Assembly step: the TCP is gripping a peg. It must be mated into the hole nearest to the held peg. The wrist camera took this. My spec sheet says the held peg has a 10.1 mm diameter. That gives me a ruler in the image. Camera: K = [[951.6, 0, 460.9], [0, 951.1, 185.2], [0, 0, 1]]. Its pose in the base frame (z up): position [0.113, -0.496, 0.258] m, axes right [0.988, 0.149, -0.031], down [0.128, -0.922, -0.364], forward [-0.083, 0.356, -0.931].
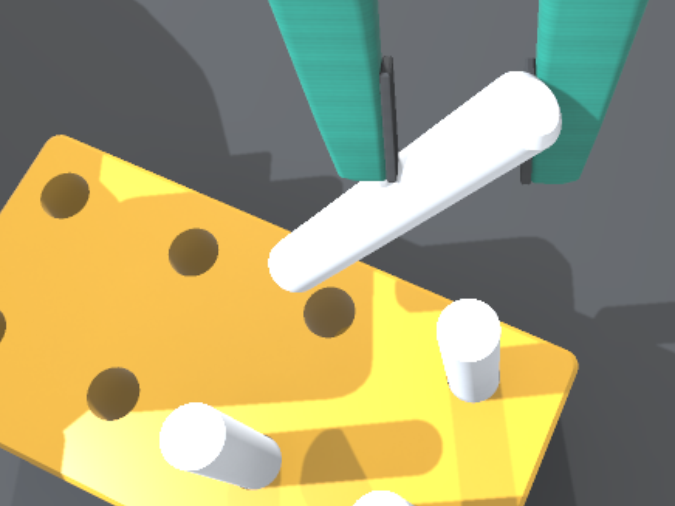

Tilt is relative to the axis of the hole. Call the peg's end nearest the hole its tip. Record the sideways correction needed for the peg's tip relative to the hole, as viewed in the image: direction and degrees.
Right, 32°
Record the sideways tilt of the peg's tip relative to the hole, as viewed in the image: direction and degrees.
Left, 32°
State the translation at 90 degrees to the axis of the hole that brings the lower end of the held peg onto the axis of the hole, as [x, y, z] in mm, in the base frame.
[3.4, -2.2, 0.0]
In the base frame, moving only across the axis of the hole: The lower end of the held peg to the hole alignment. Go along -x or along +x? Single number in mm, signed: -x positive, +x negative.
-3.4
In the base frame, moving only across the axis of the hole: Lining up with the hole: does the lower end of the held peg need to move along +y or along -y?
-y
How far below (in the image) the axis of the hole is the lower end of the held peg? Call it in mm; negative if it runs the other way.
-2.7
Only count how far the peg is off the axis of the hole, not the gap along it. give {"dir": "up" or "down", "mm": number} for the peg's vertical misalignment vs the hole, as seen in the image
{"dir": "up", "mm": 2.7}
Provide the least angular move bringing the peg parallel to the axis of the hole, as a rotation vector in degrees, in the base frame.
[5, -32, 0]
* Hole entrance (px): (329, 312)
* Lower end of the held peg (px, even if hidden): (292, 267)
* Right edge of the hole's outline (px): (355, 311)
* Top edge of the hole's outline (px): (330, 287)
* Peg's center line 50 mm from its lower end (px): (425, 178)
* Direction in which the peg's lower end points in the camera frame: [-0.51, 0.32, 0.80]
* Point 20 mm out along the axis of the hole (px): (311, 285)
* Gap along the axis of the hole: 23.3 mm
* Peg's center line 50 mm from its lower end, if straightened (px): (218, 159)
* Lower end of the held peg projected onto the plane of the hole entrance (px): (315, 299)
